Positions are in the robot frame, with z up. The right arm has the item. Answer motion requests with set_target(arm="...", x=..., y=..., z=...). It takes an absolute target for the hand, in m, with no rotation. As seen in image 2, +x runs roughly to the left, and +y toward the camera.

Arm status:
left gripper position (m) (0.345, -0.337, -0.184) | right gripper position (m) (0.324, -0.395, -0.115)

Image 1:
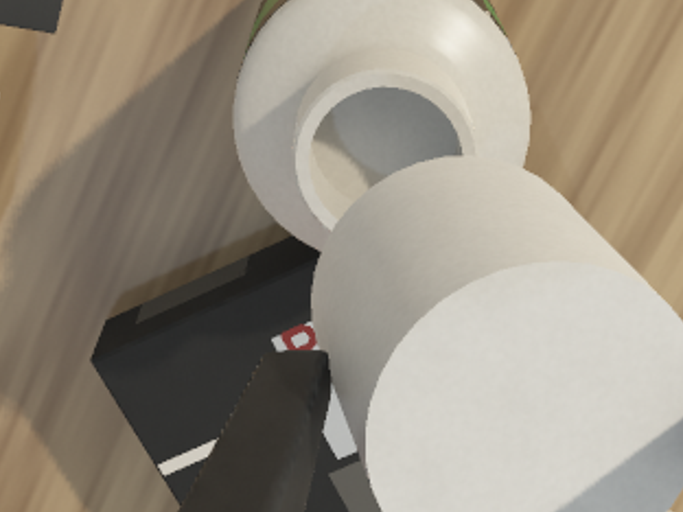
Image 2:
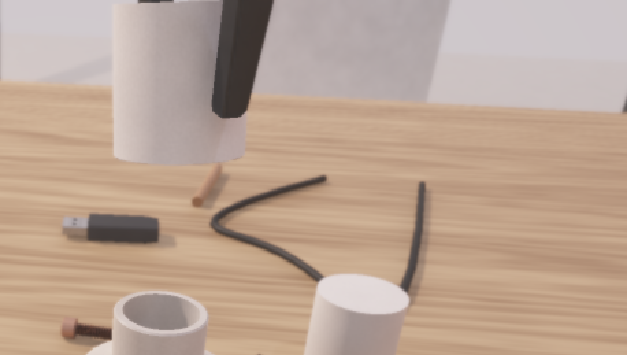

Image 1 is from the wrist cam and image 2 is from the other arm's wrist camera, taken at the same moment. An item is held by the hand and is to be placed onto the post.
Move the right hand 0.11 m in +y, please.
set_target(arm="right", x=0.324, y=-0.285, z=-0.115)
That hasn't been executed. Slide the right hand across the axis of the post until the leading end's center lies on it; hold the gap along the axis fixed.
set_target(arm="right", x=0.325, y=-0.388, z=-0.115)
